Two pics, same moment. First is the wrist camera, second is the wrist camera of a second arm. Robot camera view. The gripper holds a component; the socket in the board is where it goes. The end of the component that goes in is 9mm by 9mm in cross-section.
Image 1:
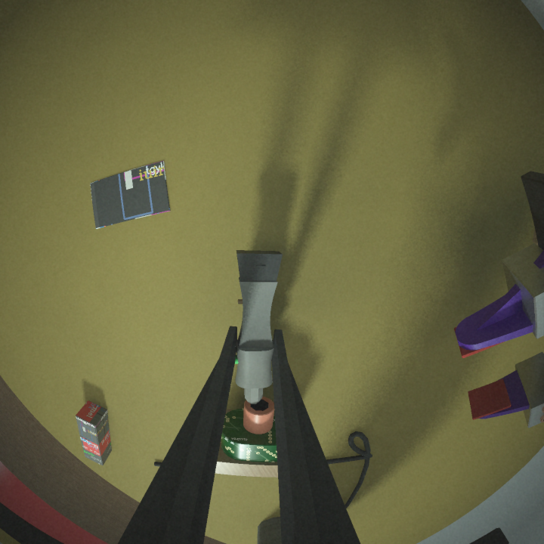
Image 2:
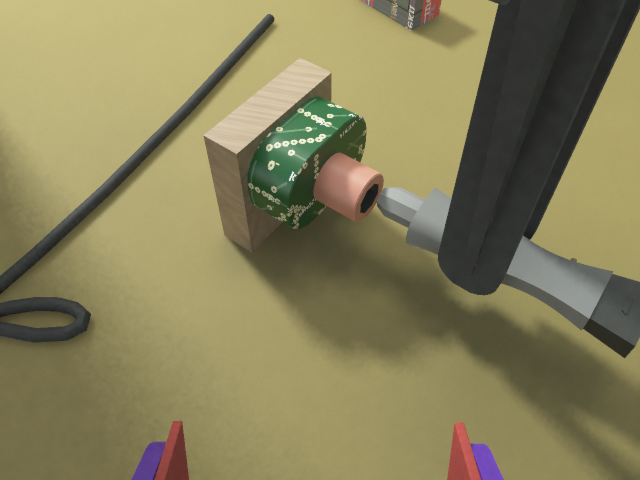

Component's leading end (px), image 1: (253,400)
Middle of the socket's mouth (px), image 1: (259,404)
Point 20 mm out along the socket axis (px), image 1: (262,374)
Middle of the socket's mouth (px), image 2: (369,198)
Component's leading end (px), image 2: (381,196)
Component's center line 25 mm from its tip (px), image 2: (456,233)
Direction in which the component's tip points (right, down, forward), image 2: [-0.82, -0.44, 0.37]
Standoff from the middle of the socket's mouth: 2.3 mm
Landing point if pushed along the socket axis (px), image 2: (375,193)
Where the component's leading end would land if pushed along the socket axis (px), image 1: (253,403)
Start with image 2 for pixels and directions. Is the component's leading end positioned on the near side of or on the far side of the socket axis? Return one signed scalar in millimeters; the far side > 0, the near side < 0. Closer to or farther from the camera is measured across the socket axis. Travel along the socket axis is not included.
+2.7
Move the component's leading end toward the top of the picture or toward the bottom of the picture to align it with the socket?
Down
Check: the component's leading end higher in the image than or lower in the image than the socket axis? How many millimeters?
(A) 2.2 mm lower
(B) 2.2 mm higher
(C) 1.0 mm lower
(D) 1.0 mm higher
B
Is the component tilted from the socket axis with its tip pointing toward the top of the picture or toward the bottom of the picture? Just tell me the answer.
Down
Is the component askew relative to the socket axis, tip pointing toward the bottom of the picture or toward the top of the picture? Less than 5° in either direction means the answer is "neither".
neither
